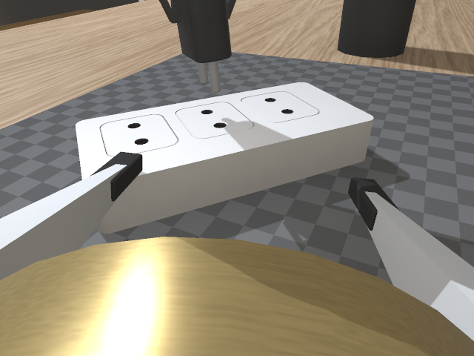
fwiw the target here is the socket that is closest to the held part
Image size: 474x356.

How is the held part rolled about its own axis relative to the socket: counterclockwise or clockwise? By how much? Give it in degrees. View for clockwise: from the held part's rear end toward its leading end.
Clockwise, 2°
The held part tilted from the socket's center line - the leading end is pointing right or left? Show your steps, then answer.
Leading end at (210, 86)
30 mm back along its center line: (201, 21)
If it were straight, that would be at (206, 21)
The difference has a component of 5.1 px left
At about 2.23 px/mm, that's 5.1 / 2.23 = 2.3 mm
Its rear end leans asin(2.3 / 30) = 4° that way, so its leading end points right
Final answer: Right
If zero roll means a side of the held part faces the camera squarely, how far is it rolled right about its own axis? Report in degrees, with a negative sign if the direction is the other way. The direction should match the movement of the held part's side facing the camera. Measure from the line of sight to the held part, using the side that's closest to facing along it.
16
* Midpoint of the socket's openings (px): (213, 118)
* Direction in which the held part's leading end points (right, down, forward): [0.10, 0.85, 0.51]
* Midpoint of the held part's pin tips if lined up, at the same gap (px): (211, 87)
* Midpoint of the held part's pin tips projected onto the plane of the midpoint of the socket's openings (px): (212, 117)
